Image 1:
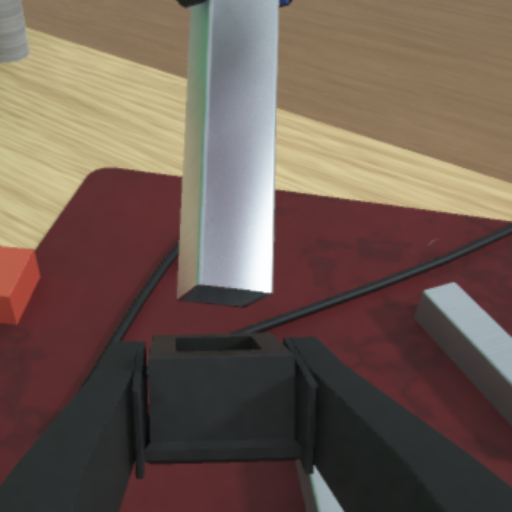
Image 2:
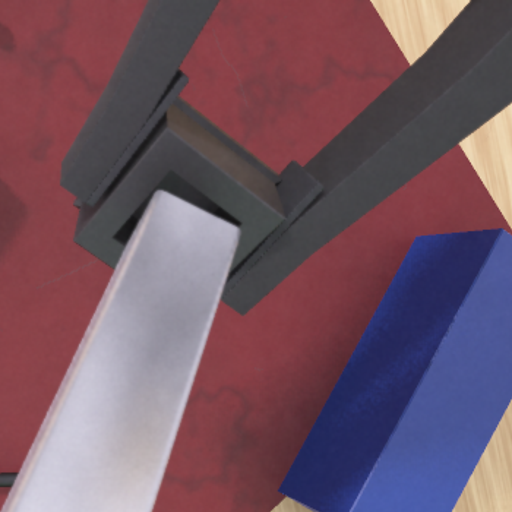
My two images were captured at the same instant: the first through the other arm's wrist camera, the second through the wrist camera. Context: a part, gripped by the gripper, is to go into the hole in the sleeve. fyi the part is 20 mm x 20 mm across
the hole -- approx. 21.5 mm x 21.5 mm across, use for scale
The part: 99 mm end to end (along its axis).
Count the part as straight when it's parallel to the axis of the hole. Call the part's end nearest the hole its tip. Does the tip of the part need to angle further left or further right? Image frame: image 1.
Further right
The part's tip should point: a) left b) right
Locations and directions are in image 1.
b
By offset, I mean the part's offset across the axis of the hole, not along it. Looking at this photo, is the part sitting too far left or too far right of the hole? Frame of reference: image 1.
It's sitting too far right.
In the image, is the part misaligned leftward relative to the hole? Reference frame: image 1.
No
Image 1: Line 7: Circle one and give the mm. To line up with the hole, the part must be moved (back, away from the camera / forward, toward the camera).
Back, away from the camera, 3.0 mm
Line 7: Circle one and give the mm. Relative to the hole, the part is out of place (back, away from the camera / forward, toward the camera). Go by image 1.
Forward, toward the camera, 3.0 mm
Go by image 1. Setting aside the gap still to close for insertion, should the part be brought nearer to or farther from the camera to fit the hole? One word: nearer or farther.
farther
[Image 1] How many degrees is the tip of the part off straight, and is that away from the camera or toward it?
19°, toward the camera
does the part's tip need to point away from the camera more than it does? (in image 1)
yes
